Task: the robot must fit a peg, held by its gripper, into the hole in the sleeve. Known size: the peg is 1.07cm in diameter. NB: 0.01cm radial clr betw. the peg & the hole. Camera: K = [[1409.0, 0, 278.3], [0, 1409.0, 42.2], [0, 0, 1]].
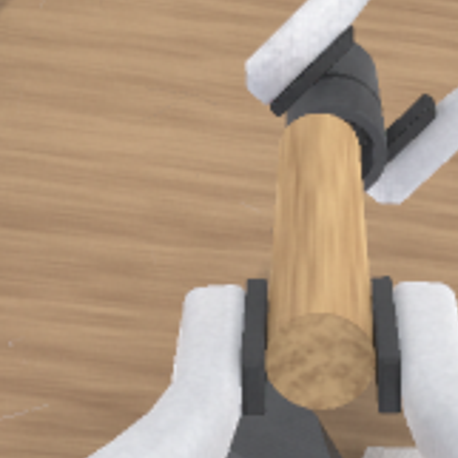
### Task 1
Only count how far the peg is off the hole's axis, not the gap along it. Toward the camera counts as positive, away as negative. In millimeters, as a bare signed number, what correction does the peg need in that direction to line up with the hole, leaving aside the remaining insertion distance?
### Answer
-5
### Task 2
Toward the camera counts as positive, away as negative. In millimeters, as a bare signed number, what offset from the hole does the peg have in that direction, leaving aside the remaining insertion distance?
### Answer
5
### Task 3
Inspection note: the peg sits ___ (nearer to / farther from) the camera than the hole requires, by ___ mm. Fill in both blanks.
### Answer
Nearer to, 5 mm
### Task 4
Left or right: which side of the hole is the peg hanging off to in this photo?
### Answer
left
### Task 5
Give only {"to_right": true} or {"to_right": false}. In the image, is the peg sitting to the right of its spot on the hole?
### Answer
{"to_right": false}
